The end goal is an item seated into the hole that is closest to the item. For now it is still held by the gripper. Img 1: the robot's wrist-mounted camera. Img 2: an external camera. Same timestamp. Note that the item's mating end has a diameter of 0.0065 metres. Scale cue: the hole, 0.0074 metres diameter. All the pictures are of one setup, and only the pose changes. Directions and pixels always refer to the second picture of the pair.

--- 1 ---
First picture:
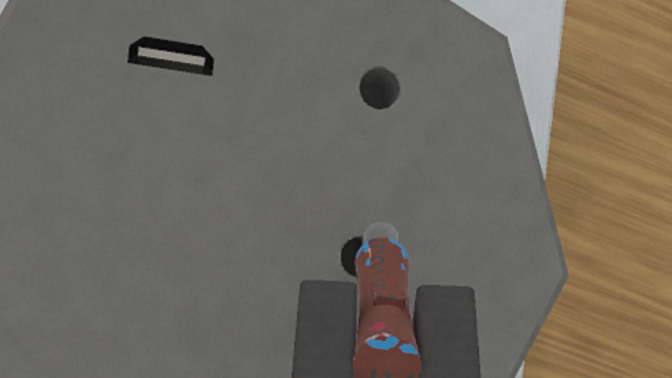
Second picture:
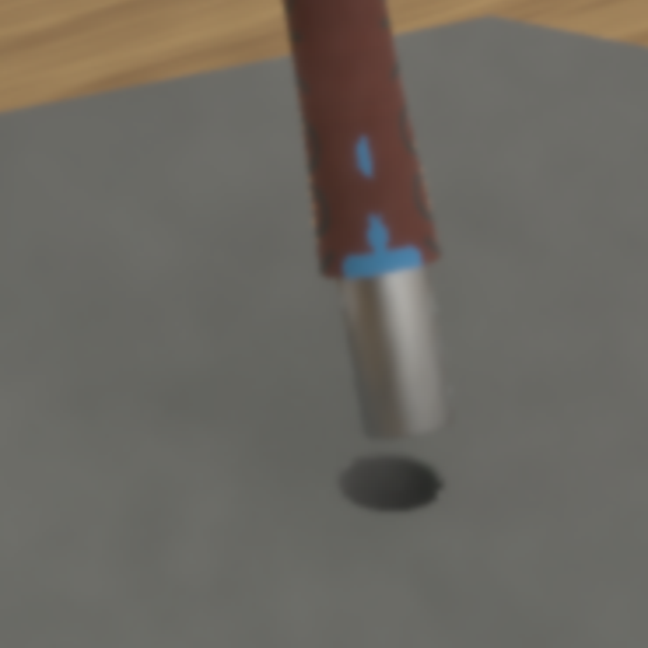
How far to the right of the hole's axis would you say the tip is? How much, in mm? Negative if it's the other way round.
1.2

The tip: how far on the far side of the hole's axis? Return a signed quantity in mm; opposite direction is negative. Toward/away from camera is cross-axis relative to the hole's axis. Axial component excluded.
-3.2

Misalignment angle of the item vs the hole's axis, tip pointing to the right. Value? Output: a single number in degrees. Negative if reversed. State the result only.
12

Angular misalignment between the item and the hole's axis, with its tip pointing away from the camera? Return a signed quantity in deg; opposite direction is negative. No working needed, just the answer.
-22

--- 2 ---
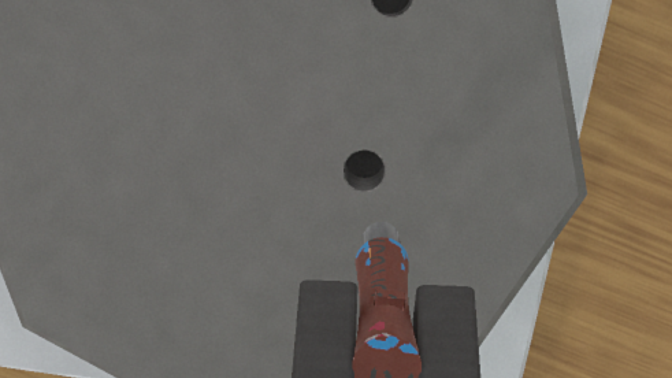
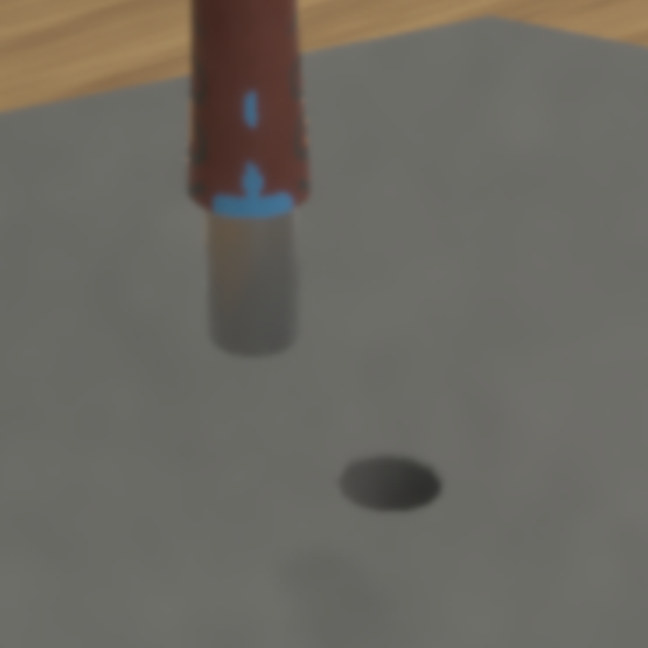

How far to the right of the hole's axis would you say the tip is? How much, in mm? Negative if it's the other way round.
-9.9

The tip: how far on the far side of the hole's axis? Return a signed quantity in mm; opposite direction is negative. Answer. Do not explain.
2.4

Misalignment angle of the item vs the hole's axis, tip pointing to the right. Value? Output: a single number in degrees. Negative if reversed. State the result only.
3

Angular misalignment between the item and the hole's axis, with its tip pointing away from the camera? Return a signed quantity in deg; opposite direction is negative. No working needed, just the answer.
-1

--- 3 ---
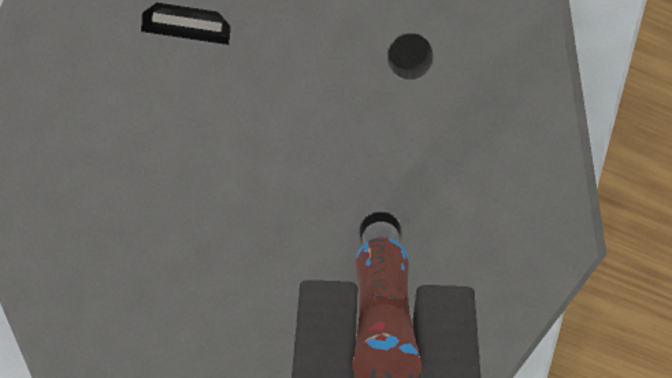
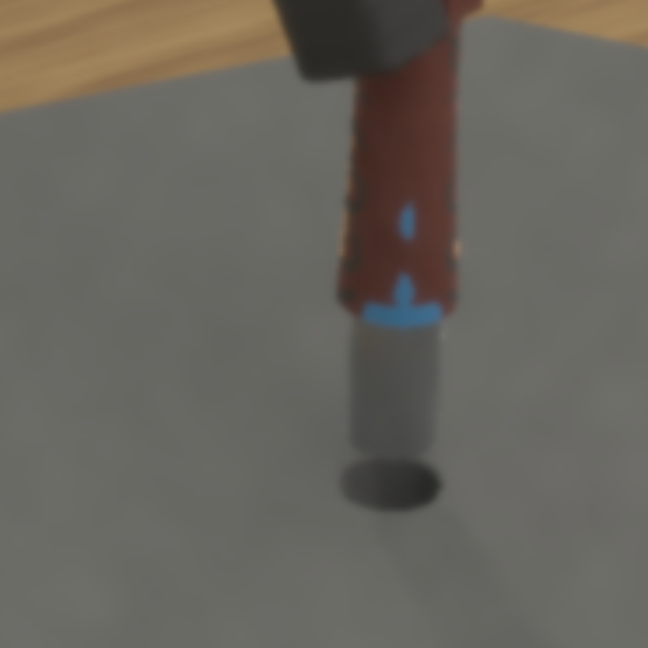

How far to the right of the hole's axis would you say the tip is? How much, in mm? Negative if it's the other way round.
0.0

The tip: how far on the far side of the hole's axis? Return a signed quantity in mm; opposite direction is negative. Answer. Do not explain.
0.0

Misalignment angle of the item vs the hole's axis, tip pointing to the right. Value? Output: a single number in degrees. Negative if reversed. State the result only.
0

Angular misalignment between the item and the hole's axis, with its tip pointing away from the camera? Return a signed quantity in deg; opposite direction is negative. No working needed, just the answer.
0

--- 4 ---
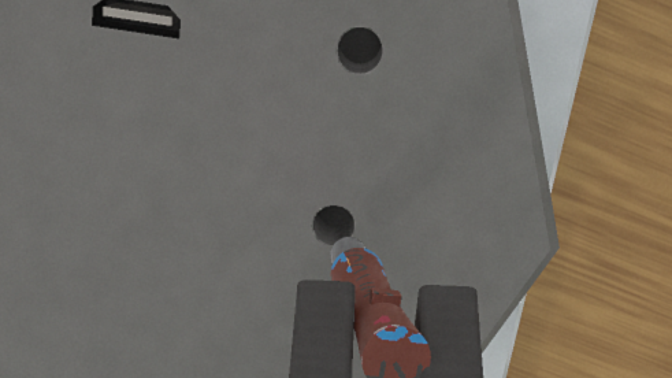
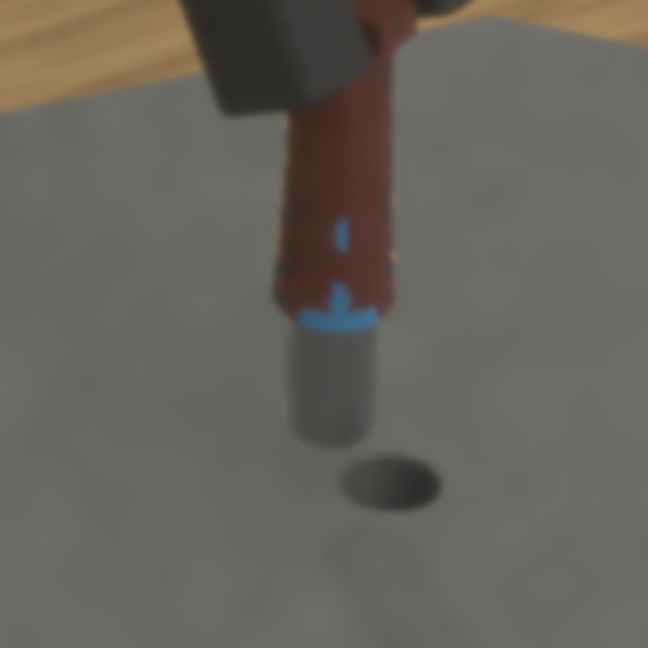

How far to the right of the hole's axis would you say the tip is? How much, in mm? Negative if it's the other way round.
-4.4

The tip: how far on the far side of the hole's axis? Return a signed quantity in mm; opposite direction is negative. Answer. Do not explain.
-0.6

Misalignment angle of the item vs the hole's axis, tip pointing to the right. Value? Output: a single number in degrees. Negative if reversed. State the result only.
0

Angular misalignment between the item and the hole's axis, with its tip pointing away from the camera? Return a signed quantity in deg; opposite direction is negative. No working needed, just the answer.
9

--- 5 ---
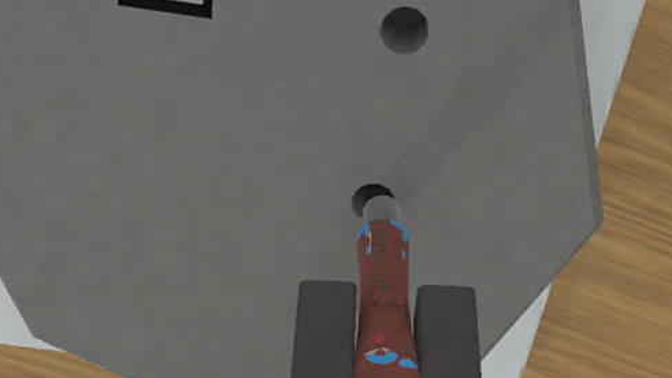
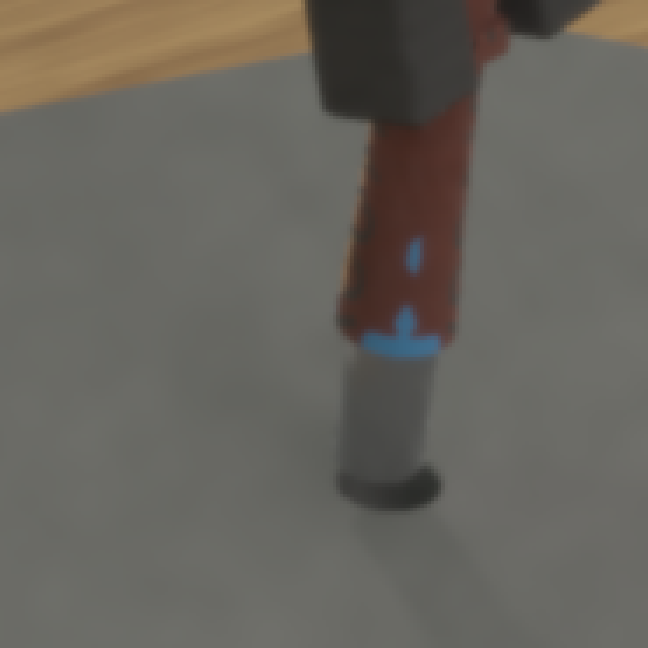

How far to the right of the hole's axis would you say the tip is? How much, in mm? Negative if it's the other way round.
-0.9

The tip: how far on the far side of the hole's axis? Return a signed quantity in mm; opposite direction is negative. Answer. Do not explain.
-1.2

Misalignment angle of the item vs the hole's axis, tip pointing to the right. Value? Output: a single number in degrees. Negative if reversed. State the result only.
-4

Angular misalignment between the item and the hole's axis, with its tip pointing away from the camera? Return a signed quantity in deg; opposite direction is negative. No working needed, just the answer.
3
